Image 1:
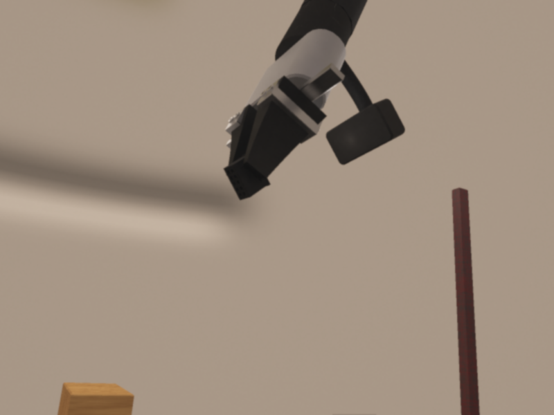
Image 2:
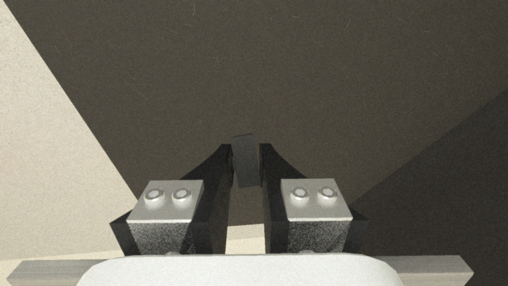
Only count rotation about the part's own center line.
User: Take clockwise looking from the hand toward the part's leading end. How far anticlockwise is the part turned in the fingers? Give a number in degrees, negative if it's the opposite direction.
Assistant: +8
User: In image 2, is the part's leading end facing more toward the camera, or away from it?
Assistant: away
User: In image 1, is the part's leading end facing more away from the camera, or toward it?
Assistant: toward
